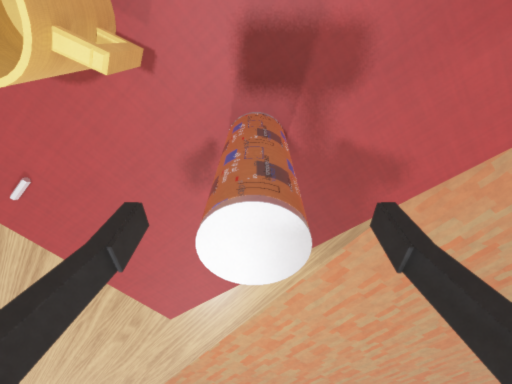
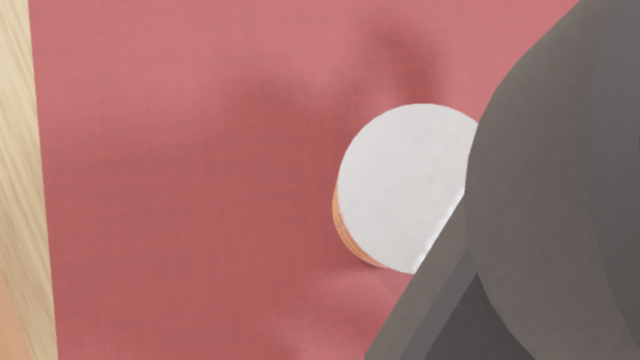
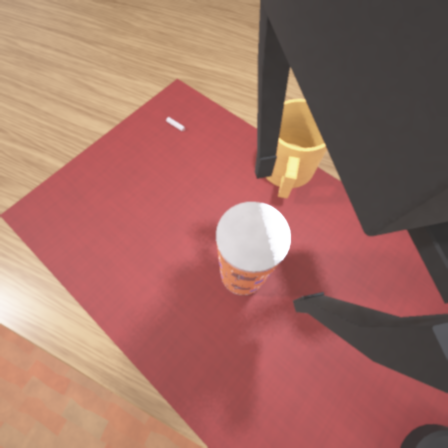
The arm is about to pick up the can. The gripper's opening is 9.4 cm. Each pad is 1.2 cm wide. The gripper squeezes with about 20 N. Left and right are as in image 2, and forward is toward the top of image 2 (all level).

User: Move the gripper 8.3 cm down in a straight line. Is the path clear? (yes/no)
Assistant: yes
